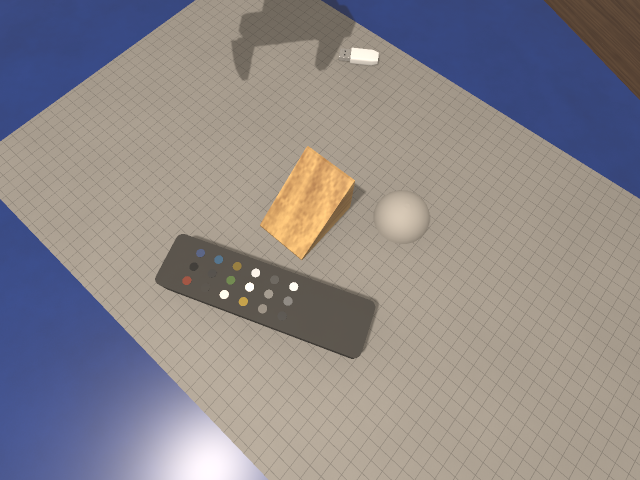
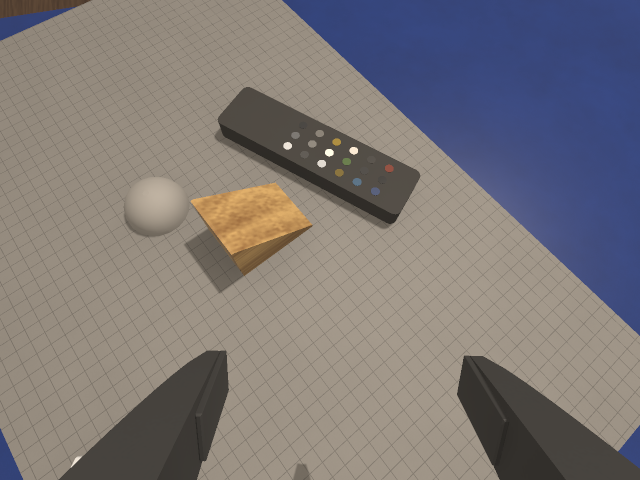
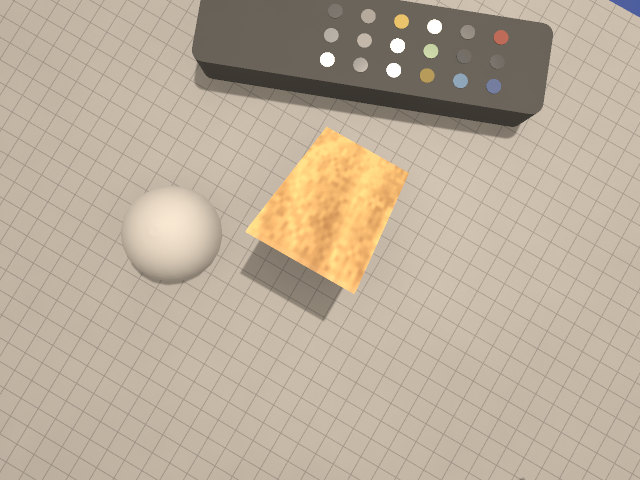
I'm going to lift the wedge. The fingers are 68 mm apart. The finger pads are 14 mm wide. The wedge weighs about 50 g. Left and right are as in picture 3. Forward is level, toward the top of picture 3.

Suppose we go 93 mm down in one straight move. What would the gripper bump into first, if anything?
Nothing
